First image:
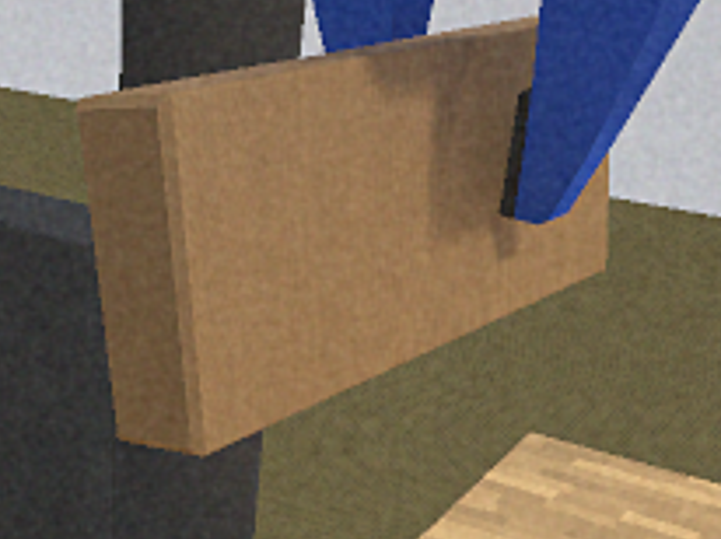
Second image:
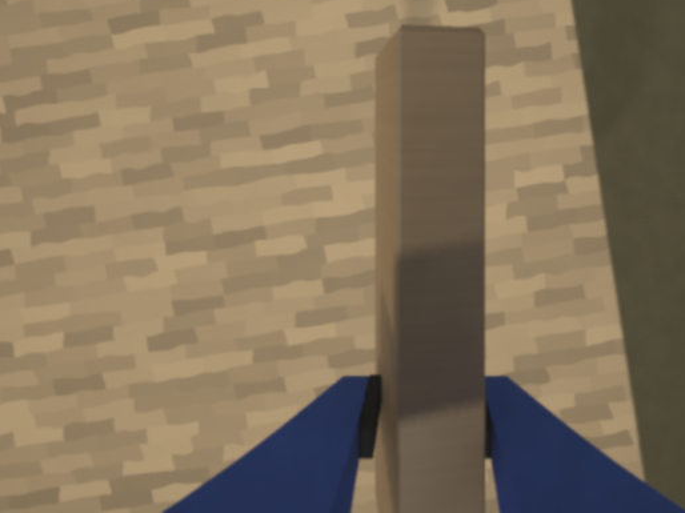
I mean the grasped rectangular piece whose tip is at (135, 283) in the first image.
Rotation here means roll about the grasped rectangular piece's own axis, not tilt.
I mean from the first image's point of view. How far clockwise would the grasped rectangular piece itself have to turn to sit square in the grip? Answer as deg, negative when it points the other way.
+11
